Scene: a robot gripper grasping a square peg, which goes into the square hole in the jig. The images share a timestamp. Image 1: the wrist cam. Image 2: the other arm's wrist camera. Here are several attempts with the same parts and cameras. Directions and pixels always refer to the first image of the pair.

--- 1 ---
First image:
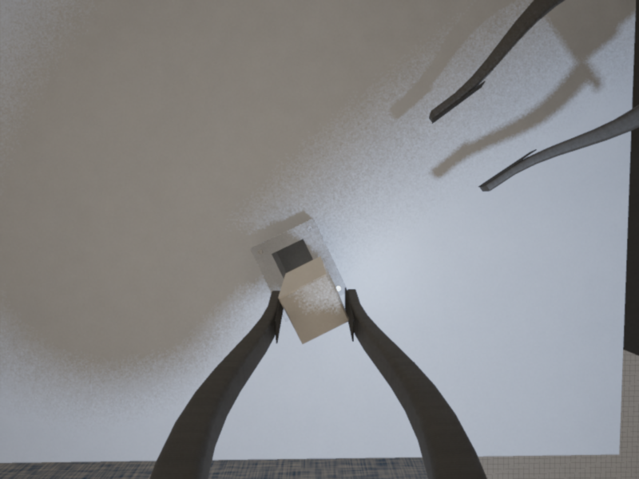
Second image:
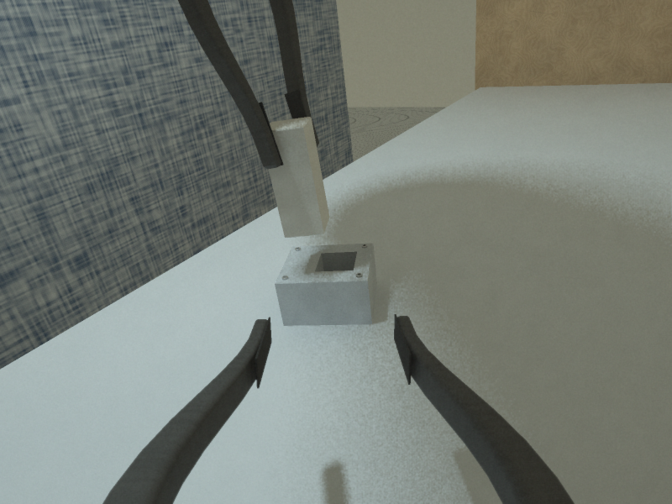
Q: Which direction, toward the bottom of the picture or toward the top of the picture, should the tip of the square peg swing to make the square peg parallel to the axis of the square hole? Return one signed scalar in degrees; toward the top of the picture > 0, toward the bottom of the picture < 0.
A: -2
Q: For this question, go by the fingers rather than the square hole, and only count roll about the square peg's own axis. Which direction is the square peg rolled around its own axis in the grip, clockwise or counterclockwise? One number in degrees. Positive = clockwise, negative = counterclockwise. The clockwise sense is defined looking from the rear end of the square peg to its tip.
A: -25
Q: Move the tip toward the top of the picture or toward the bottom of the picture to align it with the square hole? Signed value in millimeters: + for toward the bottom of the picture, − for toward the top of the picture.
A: -9
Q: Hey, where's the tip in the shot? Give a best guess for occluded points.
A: [311, 281]
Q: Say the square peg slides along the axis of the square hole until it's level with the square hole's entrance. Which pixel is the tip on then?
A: [311, 275]

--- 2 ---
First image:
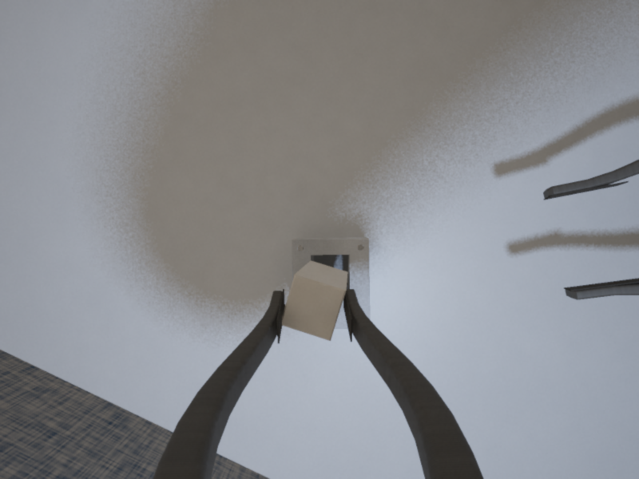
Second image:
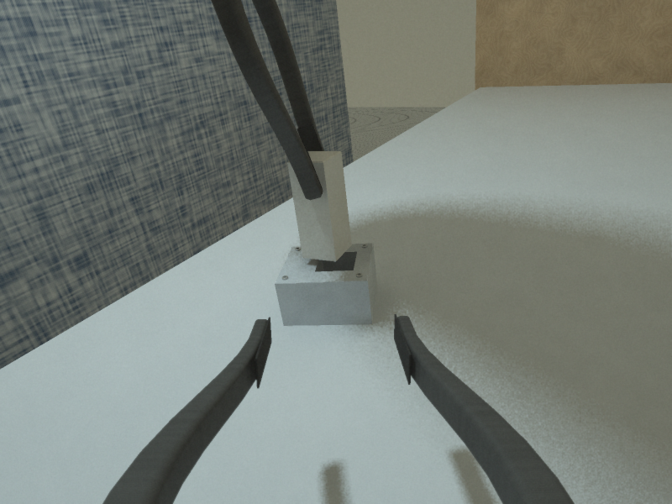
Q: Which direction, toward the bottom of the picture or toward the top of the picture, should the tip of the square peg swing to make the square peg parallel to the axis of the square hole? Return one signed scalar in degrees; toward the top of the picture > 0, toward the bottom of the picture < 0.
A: 0
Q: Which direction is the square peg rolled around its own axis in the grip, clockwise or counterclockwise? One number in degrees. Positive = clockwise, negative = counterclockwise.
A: 18
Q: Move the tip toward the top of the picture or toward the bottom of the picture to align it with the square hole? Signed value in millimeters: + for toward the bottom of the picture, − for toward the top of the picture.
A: -6
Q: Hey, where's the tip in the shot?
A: [323, 284]
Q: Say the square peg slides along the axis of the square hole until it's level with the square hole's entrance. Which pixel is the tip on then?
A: [324, 283]
